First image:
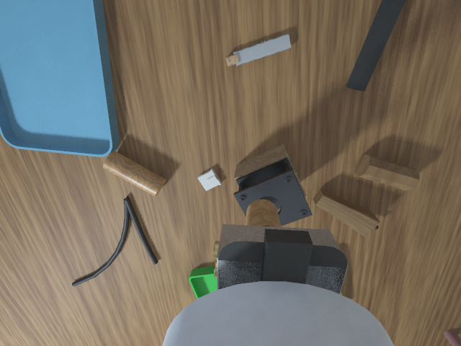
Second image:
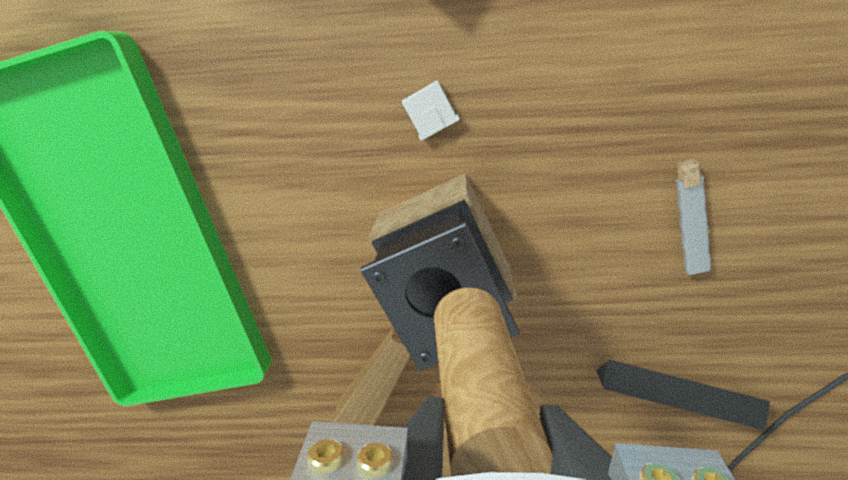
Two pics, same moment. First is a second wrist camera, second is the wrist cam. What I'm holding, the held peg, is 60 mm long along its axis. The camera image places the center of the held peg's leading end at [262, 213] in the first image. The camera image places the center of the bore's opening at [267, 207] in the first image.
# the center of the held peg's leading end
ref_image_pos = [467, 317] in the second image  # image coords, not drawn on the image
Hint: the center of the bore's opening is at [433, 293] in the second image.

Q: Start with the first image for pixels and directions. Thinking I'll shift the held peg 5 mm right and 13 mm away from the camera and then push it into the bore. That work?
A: Not yet. Swing the held peg's back end 6° away from the camera, pivoting on its leading end. Then make that move, and push it straight in.
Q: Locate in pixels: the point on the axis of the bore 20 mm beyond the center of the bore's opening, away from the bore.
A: [269, 222]
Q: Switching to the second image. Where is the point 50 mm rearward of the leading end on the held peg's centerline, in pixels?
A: [493, 431]
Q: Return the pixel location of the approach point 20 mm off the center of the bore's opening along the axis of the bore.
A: [430, 321]
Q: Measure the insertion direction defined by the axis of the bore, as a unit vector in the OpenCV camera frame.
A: [0.07, -0.38, 0.92]
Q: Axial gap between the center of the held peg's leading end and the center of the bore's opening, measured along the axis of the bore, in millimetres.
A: 27 mm
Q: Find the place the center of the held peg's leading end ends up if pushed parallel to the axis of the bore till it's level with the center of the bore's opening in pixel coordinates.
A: [466, 279]
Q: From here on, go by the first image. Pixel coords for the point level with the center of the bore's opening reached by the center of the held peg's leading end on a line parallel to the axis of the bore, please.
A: [260, 194]
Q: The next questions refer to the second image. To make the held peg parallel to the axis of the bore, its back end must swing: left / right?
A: left
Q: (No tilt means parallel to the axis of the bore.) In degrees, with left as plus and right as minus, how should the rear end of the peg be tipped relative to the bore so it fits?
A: +6°
